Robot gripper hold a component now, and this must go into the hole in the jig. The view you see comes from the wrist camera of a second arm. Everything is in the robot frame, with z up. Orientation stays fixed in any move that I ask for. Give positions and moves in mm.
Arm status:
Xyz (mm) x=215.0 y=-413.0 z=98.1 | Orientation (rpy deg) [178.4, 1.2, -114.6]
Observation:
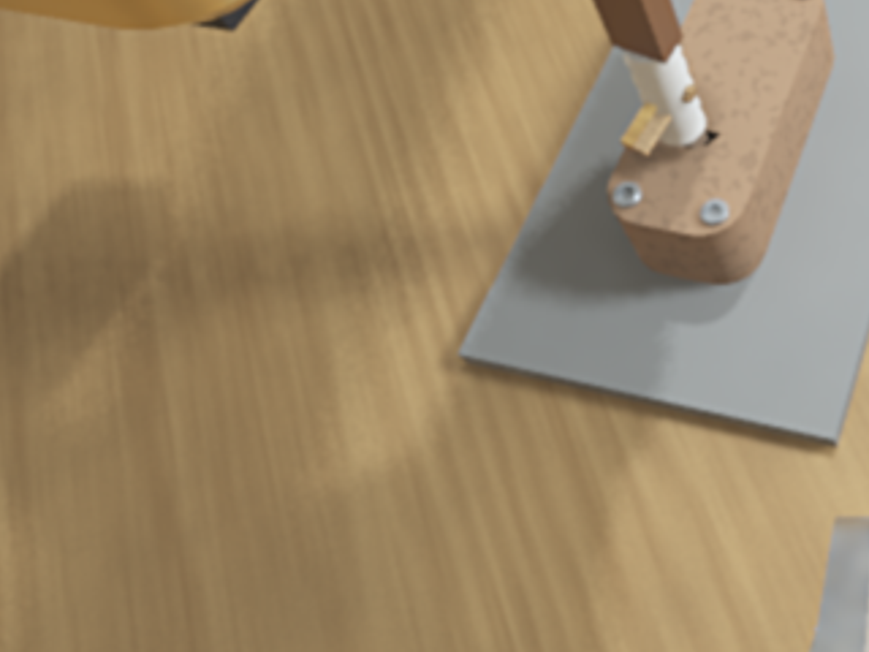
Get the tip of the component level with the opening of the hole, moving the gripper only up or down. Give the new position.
x=215.0 y=-413.0 z=94.3
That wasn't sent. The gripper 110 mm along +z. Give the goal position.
x=215.0 y=-413.0 z=208.1
